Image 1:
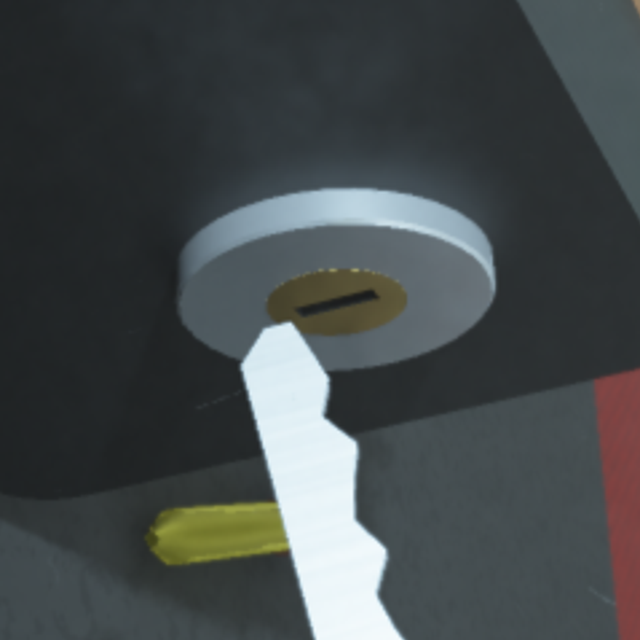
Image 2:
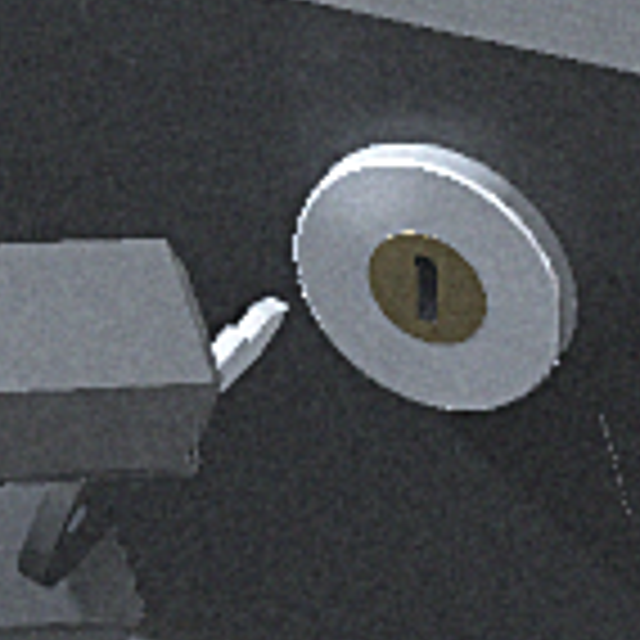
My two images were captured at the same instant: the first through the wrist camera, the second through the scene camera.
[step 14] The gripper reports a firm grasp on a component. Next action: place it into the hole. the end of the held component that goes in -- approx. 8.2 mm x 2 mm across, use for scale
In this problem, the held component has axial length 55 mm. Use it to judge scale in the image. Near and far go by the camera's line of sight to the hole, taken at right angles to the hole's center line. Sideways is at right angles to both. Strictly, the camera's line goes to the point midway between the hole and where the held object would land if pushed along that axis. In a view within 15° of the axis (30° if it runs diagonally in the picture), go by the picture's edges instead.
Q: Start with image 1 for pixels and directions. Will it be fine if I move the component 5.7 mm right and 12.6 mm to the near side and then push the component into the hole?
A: No. That move goes the wrong way. Tilt the component's tail end 11° left and 3° to the far side, pivoting on its tip. Roll it 21° counterclockwise, as seen from its tail end. Move the component 5.7 mm right and 12.6 mm to the far side. Then slide it straight in.
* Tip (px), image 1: (278, 331)
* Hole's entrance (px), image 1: (336, 303)
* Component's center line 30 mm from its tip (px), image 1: (365, 634)
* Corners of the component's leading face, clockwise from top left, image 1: (264, 329), (290, 322), (292, 333), (266, 339)
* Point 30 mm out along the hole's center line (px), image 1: (356, 590)
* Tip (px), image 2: (275, 310)
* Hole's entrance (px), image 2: (427, 289)
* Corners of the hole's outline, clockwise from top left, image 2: (415, 254), (435, 258), (438, 324), (418, 319)
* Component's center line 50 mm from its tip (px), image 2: (71, 502)
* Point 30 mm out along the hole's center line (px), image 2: (307, 447)
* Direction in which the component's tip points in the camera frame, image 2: [0.38, -0.50, 0.78]
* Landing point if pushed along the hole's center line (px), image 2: (311, 264)
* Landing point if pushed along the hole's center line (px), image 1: (274, 243)
